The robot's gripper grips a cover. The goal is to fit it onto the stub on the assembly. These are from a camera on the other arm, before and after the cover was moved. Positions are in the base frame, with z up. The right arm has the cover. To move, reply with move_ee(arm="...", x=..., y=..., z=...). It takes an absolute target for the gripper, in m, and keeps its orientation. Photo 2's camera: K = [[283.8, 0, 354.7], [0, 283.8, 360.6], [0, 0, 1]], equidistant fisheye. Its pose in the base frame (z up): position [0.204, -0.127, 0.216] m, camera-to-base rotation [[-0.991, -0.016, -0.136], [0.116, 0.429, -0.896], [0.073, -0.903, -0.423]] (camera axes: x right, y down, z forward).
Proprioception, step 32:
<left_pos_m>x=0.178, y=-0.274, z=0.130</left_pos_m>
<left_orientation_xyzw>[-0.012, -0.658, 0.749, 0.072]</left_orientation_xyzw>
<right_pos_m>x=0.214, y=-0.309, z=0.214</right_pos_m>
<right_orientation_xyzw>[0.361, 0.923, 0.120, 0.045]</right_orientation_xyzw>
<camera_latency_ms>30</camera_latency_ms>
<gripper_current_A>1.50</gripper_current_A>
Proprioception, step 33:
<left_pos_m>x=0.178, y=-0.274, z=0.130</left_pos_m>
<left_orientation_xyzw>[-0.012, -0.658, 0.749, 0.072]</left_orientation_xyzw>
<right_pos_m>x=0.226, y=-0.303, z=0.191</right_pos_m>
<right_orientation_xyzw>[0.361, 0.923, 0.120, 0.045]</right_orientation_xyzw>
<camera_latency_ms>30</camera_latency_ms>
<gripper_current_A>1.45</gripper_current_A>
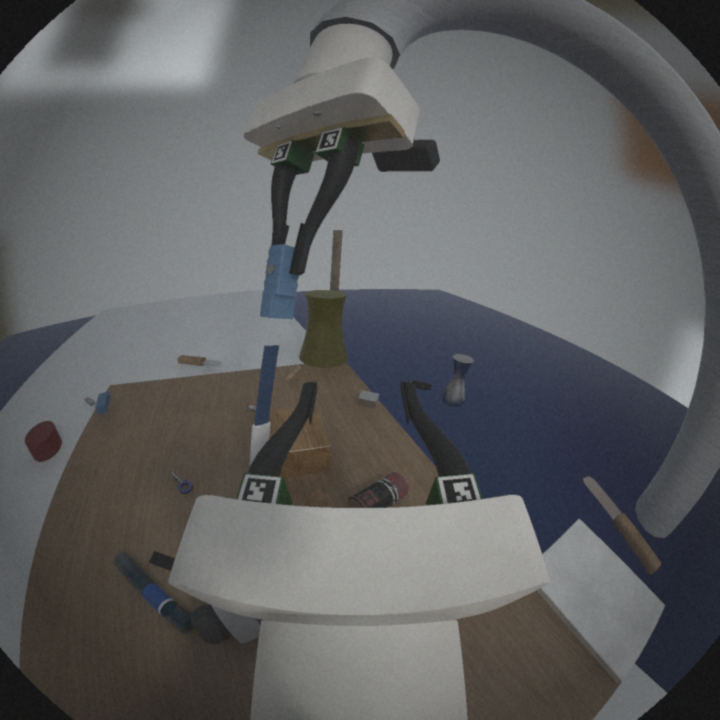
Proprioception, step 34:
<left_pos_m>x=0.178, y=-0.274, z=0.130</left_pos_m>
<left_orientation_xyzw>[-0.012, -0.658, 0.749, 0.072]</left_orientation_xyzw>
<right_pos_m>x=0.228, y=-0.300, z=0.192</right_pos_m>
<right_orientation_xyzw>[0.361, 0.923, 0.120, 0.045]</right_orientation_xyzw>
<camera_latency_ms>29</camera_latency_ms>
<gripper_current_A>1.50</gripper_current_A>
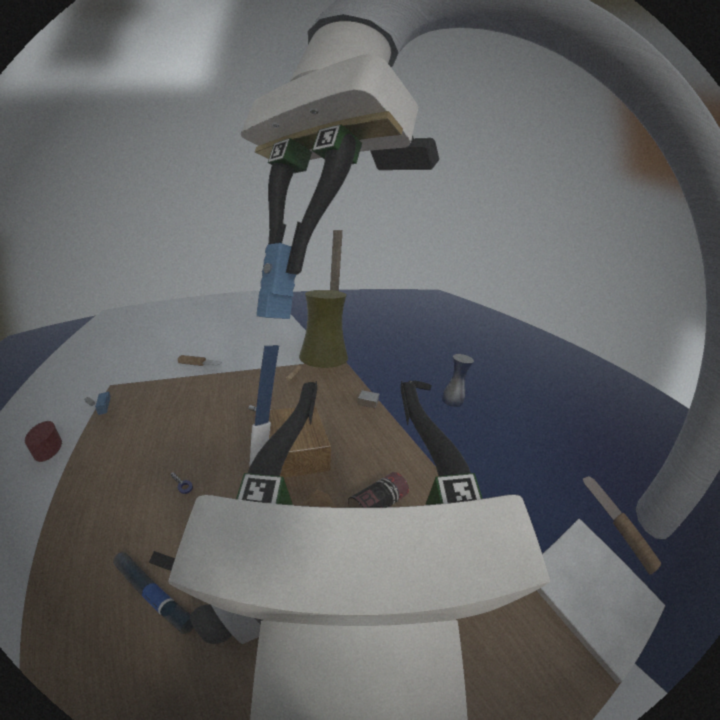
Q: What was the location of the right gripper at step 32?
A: x=0.214, y=-0.309, z=0.214
